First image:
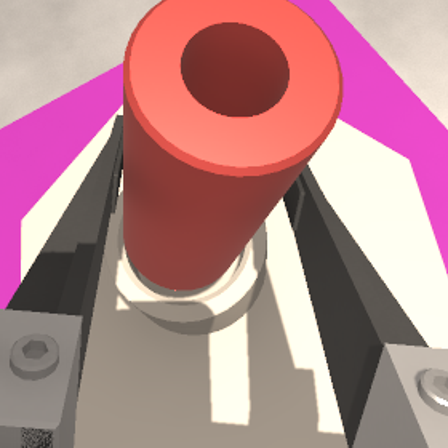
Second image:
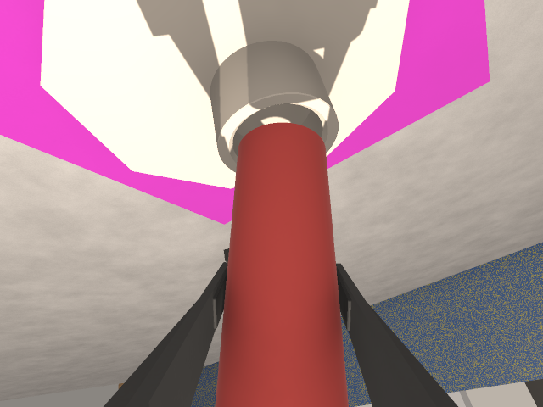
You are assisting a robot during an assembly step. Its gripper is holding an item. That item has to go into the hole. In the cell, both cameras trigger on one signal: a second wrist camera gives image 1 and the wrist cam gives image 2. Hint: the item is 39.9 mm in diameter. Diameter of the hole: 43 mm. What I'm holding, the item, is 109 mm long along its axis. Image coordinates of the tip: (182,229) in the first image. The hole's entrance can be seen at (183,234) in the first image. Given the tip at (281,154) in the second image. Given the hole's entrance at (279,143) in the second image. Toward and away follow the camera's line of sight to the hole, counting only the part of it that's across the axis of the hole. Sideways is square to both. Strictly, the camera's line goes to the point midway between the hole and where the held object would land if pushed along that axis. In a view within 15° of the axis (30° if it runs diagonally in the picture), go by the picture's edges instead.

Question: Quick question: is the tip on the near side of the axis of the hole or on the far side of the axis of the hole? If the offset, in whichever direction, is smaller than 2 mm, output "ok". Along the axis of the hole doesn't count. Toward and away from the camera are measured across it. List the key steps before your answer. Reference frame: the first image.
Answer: The first image: tip at (182,229), hole at (183,234)
The second image: tip at (281,154), hole at (279,143)
Let g be the gap along the axis, d the offset away from the first image's camera, and s the offset to the right in the first image
s ≈ 0.2 mm
In the first image it looks 1.8 mm out along the axis: 0.29 g + 0.96 d = 1.8
In the second image it looks 5.0 mm out along the axis: 0.77 g + 0.61 d + 0.19 s = 5.0
Solving: g = 6.5 mm, d = -0.1 mm
Answer: ok

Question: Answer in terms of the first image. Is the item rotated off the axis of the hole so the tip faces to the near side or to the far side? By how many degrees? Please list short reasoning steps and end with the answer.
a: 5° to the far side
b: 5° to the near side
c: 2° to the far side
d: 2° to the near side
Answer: Tip at (182,229)
50 mm back along its center line: (198,179)
If it were straight, that would be at (159,177)
The difference has a component of 16.8 px to the near side
At about 3.54 px/mm, that's 16.8 / 3.54 = 4.7 mm
Its rear end leans asin(4.7 / 50) = 5° that way, so its tip points to the far side
Answer: a

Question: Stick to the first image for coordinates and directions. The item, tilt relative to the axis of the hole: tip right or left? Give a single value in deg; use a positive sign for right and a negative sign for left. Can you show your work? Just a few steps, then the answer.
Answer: Tip at (182,229)
50 mm back along its center line: (198,179)
If it were straight, that would be at (159,177)
The difference has a component of 35.0 px right
At about 3.78 px/mm, that's 35.0 / 3.78 = 9.3 mm
Its rear end leans asin(9.3 / 50) = 11° that way, so its tip points left
Answer: -11
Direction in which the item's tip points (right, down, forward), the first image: [-0.08, 0.46, 0.88]
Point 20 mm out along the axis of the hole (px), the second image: (288,177)
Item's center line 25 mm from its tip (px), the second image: (281,201)
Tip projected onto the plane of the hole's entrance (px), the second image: (278,143)
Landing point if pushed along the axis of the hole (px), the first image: (184,234)
